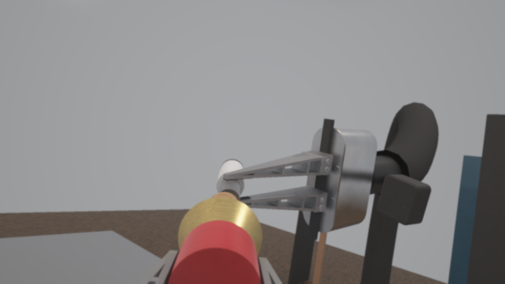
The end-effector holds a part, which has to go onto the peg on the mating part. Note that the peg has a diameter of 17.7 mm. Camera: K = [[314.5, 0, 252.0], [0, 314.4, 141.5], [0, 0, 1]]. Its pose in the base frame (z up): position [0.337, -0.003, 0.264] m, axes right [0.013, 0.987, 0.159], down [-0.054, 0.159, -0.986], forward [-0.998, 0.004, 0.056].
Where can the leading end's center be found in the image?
(223, 207)
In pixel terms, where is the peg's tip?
(228, 200)
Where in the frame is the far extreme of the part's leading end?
(221, 222)
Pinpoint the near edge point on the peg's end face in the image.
(230, 189)
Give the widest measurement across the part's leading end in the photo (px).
32 px
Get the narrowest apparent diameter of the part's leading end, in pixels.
30 px
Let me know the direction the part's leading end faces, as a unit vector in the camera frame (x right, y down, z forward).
[-0.06, -0.12, 0.99]
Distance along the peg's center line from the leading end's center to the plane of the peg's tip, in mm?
16.4 mm
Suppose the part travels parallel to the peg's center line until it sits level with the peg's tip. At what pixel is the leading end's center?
(224, 200)
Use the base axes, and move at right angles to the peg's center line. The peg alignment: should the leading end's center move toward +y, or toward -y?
+y
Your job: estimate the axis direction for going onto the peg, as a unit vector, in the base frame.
[-0.98, -0.05, 0.18]
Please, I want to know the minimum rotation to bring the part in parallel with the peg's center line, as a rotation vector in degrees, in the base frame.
[0, 1, -1]
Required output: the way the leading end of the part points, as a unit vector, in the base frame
[-0.98, -0.07, 0.16]
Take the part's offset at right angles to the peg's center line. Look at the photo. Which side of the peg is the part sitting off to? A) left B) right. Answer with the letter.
A
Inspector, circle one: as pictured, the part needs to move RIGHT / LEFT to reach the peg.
Right
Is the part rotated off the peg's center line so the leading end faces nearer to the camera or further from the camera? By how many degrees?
Further, 0.9°
